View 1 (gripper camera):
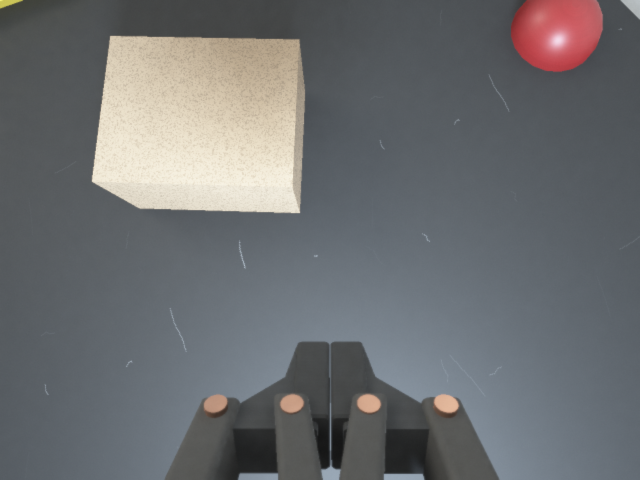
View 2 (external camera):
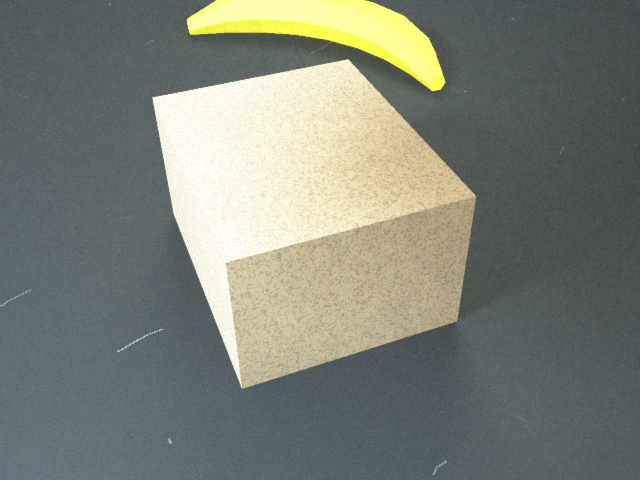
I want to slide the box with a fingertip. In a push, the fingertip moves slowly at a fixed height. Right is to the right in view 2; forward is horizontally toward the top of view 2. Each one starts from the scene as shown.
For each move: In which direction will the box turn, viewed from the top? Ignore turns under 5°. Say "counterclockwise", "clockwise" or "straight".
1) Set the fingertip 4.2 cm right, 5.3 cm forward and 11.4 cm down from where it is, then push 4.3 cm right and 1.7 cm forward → counterclockwise
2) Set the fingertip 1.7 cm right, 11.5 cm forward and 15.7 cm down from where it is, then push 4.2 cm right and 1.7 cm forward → clockwise
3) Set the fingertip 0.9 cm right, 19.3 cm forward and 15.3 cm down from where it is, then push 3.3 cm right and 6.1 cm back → counterclockwise
